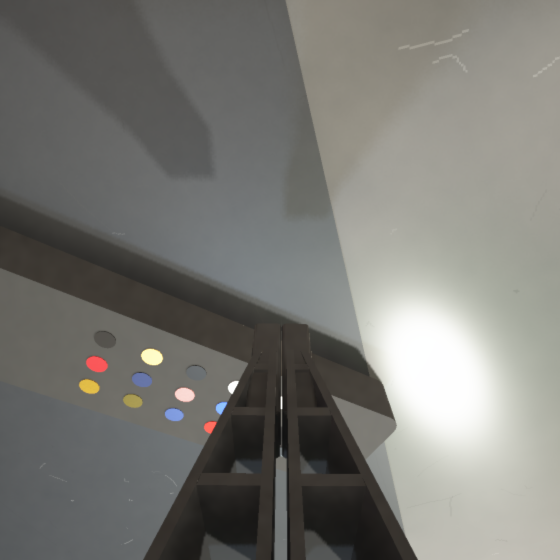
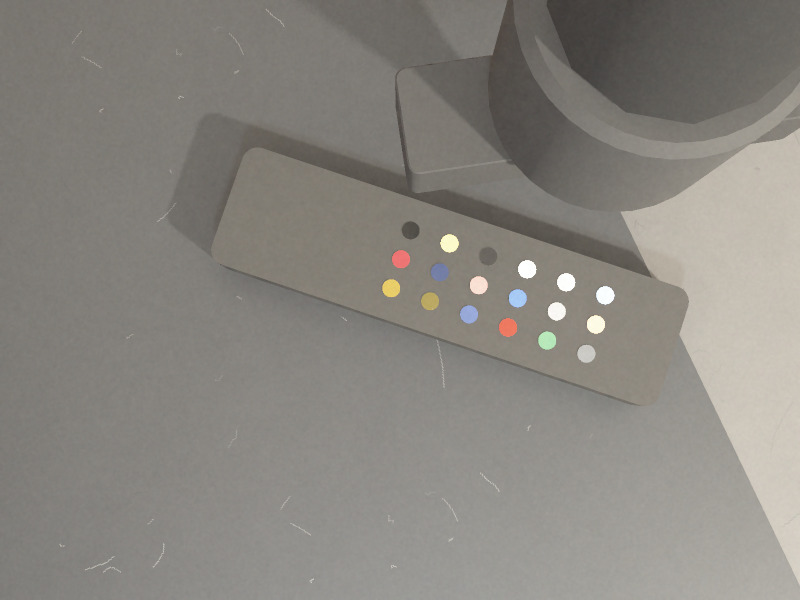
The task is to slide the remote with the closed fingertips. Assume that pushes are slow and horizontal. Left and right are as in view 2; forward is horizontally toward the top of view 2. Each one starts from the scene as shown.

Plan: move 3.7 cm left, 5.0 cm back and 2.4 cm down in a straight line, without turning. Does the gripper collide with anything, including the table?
Yes.

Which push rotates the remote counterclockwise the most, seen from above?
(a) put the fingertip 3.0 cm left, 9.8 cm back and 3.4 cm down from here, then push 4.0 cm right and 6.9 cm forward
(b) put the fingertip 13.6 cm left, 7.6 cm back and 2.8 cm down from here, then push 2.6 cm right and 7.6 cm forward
(a)

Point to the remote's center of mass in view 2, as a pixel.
[448, 278]

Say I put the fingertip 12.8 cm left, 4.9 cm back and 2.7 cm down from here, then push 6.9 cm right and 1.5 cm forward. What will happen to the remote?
It slides, and turns clockwise by about 20° (seen from above).

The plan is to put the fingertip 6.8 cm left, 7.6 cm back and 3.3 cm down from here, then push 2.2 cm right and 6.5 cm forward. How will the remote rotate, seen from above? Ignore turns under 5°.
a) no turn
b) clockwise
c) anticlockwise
b

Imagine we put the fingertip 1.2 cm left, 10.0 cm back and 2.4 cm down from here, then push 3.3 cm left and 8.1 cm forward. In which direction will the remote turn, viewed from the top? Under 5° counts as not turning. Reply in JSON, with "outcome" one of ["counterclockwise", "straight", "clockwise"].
{"outcome": "counterclockwise"}
